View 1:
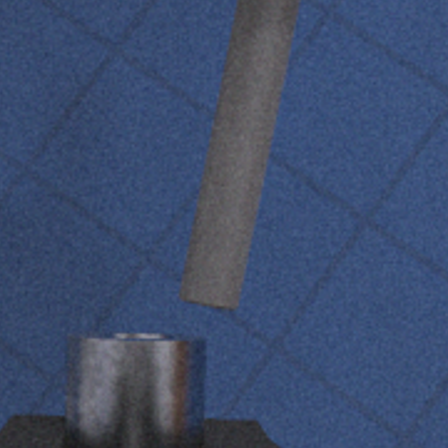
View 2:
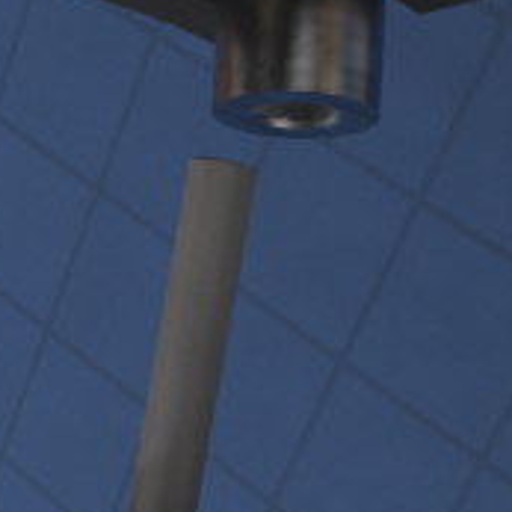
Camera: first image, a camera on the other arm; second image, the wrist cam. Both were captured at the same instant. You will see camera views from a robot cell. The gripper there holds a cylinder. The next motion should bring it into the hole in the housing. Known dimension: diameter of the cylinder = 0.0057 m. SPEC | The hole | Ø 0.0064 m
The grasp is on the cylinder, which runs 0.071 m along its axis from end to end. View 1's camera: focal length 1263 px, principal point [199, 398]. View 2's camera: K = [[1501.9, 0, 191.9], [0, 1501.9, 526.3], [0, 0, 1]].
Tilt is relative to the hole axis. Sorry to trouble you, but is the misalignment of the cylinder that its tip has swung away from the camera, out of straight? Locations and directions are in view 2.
No
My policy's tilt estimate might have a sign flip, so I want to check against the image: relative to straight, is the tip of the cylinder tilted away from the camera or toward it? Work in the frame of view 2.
The tip is tilted toward the camera.
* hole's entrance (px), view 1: [136, 336]
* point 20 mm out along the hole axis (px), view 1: [141, 122]
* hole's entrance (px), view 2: [295, 116]
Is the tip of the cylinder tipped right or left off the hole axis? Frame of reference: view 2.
right
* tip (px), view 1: [207, 305]
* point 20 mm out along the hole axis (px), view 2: [282, 367]
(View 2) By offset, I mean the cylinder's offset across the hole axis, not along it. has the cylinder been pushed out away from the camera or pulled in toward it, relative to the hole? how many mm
pushed out away from the camera, 4 mm
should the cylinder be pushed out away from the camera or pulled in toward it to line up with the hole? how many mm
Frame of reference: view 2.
pulled in toward the camera, 4 mm
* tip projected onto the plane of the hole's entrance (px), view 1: [206, 338]
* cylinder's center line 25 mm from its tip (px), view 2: [171, 463]
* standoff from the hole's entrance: 3 mm
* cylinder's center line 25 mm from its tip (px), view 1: [260, 39]
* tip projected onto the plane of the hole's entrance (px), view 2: [227, 126]
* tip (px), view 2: [225, 163]
